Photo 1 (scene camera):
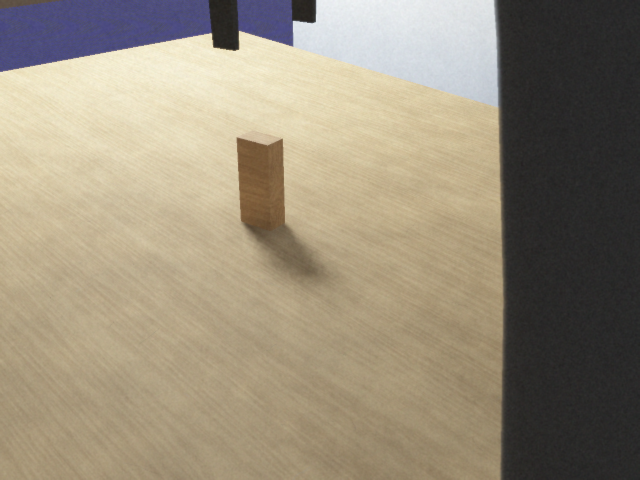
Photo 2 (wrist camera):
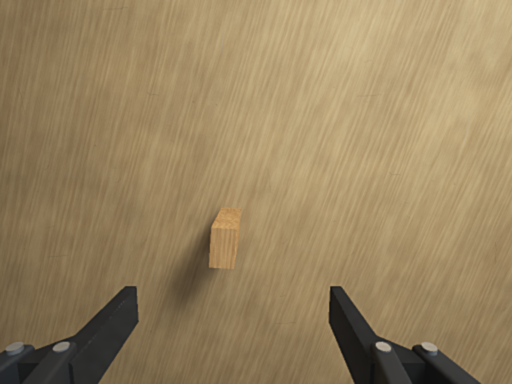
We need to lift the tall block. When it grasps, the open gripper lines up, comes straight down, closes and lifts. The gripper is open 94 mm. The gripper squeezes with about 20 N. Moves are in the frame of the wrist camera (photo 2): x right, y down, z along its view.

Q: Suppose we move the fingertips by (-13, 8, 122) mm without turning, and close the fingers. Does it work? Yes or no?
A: No
